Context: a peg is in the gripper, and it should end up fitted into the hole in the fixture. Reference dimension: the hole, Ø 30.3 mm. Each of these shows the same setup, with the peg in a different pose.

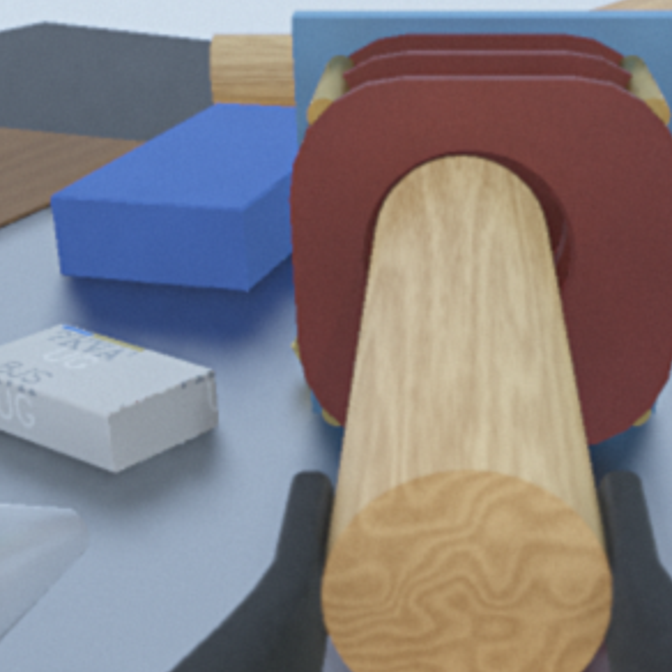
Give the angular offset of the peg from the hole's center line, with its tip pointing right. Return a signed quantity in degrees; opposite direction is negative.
0

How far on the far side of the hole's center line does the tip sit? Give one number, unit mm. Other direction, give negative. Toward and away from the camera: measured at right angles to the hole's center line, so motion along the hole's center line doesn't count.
-3.0

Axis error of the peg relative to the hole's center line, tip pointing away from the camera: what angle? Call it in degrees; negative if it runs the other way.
0
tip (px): (461, 243)

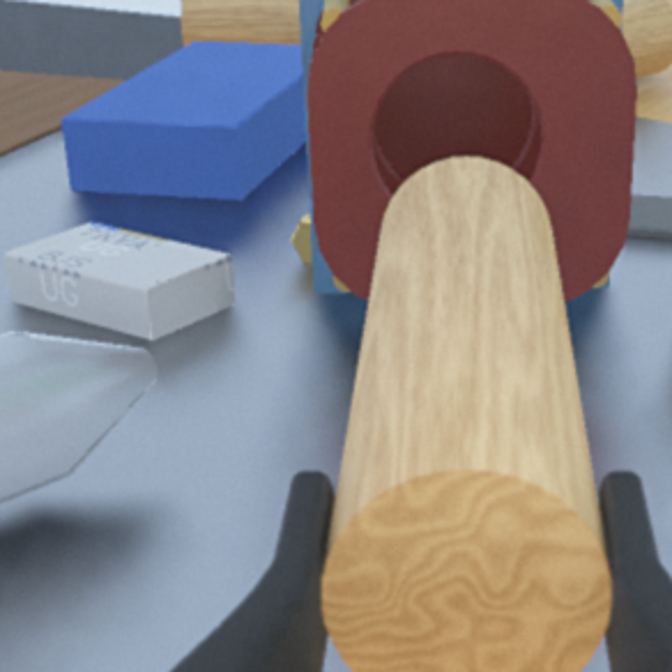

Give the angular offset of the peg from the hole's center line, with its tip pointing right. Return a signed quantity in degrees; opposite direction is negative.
3

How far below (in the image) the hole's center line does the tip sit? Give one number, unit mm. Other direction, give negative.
0.0

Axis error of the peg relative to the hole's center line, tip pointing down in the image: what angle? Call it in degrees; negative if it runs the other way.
1
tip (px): (466, 243)

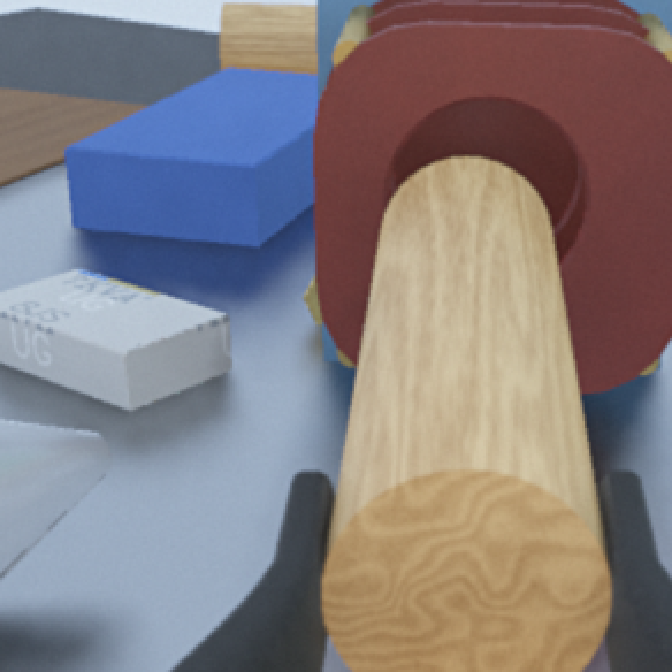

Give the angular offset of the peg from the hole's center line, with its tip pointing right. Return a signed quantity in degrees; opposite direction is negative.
0

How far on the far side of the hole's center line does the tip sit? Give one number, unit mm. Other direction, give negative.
2.7

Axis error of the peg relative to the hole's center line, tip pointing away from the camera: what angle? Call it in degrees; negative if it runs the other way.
0
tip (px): (466, 243)

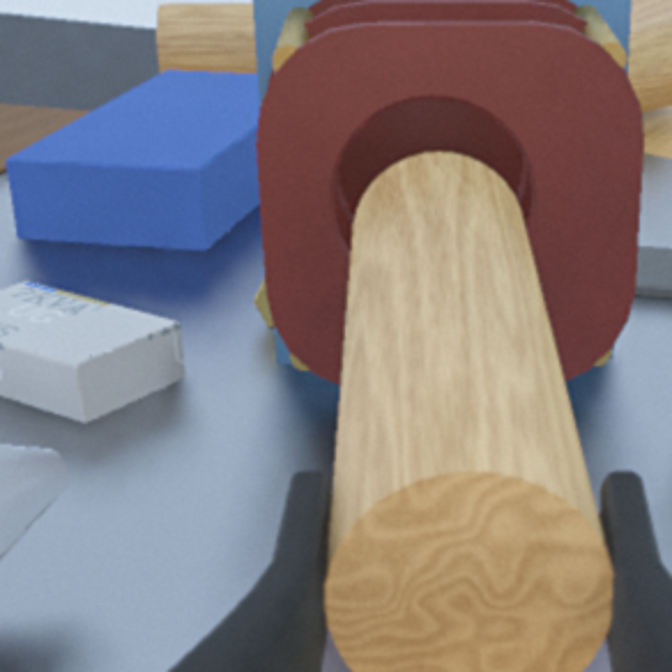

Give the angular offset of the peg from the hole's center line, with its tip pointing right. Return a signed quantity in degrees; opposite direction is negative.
0

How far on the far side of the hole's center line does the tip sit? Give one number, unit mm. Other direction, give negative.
2.1

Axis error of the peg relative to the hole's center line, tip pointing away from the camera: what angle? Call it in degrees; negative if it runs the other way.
0
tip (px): (438, 238)
